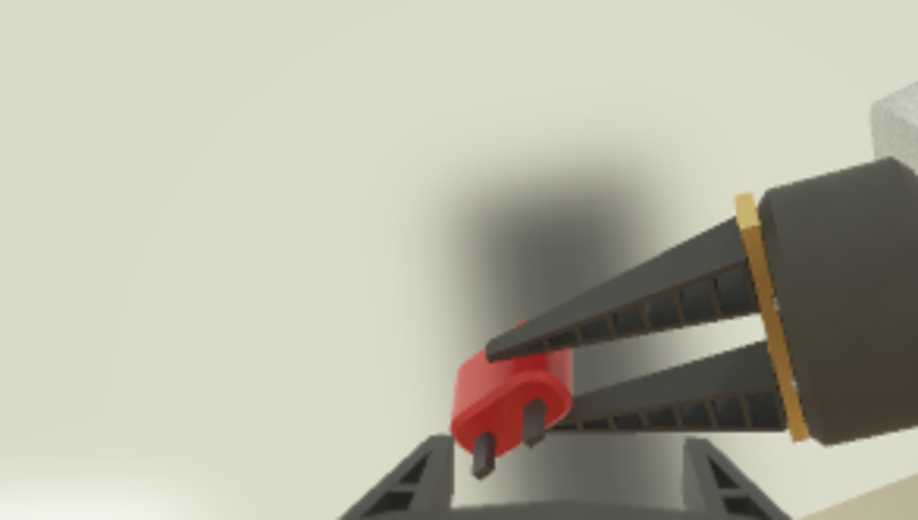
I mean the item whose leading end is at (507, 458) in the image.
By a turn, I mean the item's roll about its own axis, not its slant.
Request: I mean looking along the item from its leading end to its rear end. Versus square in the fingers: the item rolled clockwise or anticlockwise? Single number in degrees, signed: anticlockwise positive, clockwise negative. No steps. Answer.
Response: 24
